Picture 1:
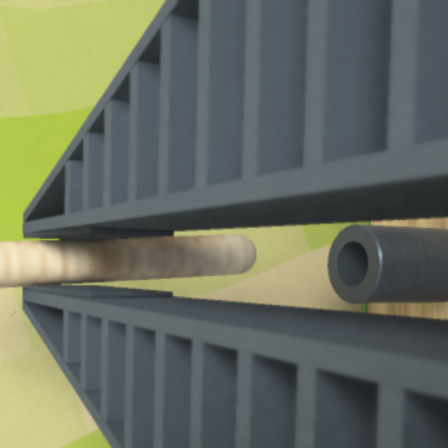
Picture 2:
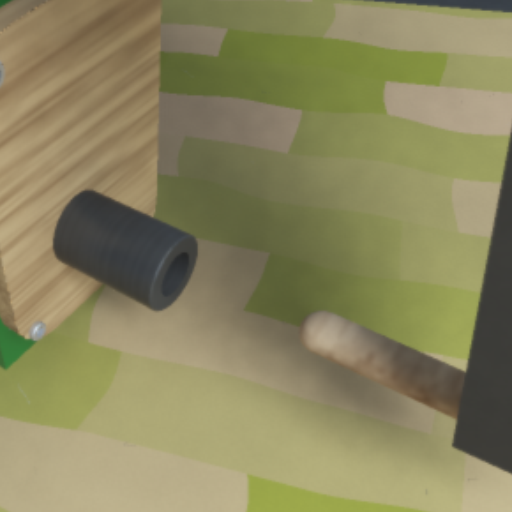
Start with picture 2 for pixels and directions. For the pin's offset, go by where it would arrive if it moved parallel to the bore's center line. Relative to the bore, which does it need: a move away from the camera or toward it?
away
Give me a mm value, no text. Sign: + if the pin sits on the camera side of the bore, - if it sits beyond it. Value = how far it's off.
4.8
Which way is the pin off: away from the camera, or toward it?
toward
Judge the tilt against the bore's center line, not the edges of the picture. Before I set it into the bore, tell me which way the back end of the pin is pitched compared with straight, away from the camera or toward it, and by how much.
Away from the camera by 4°
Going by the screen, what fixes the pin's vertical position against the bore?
Bring it lower
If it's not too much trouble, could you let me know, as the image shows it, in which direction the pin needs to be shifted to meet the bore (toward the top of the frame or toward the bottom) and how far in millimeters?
Toward the bottom of the frame, 2.2 mm
